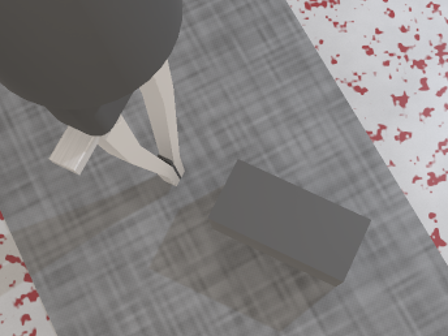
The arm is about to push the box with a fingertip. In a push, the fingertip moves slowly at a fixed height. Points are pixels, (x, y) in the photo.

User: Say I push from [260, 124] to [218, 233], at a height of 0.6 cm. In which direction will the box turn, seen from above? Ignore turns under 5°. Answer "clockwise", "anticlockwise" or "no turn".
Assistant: anticlockwise
